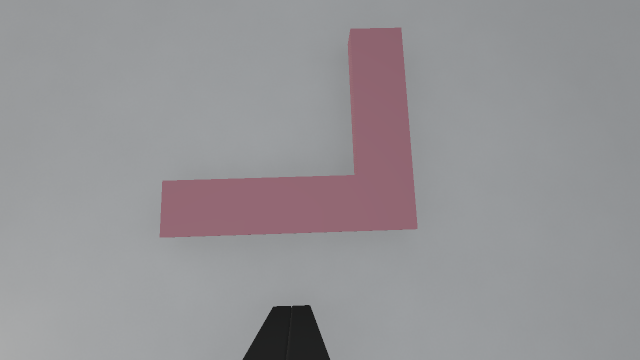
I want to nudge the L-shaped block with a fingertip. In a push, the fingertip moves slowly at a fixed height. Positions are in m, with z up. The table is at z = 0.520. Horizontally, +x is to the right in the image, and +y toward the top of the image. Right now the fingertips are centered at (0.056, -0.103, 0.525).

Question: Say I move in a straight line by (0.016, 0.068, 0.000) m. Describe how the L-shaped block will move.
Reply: It slides along with almost no turn.

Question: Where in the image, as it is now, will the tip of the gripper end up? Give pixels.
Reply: (332, 149)

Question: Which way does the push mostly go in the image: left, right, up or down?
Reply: up

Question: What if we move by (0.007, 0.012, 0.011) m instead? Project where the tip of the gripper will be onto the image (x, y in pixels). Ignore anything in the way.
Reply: (309, 287)

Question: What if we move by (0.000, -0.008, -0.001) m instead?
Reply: (292, 335)

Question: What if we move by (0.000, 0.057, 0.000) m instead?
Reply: (294, 175)

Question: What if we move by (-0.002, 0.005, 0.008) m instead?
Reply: (285, 307)

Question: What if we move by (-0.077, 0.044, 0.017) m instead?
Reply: (78, 200)

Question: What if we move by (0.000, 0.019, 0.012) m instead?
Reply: (291, 269)
